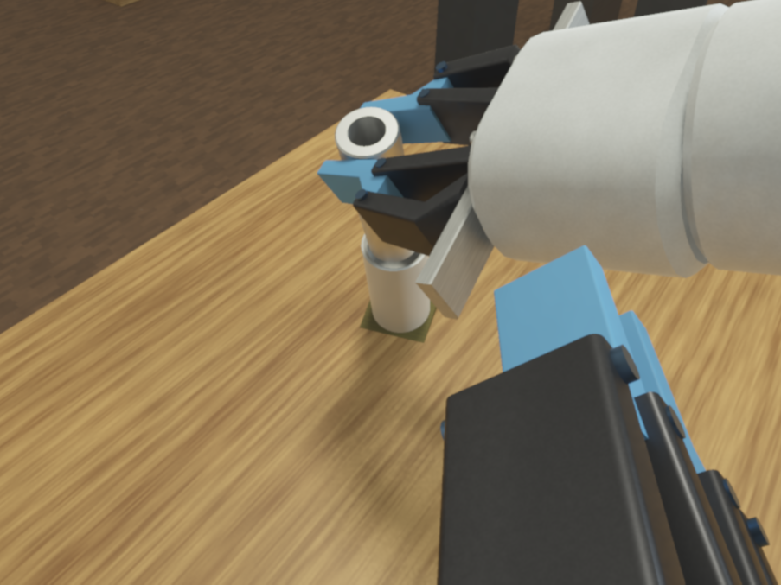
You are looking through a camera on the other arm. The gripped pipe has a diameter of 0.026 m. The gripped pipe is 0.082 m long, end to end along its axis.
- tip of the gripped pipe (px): [393, 239]
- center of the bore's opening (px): [394, 243]
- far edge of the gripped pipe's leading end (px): [391, 218]
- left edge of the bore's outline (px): [366, 246]
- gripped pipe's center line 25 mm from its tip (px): [386, 212]
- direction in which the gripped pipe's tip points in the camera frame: [0.12, 0.47, 0.87]
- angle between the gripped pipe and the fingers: 63.9°
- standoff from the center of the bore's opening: 4 mm
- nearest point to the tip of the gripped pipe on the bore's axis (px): [394, 239]
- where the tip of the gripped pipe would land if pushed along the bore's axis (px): [394, 244]

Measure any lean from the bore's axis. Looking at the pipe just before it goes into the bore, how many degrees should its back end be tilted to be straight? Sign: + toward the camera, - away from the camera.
-5.0°

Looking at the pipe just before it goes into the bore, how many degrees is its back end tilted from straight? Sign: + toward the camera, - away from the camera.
+5.0°

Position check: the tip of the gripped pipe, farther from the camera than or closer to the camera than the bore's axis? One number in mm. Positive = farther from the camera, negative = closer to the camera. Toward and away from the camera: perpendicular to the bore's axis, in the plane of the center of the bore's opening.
0

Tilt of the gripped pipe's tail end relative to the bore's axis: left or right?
left

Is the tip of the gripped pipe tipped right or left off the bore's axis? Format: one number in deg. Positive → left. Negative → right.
-4.3
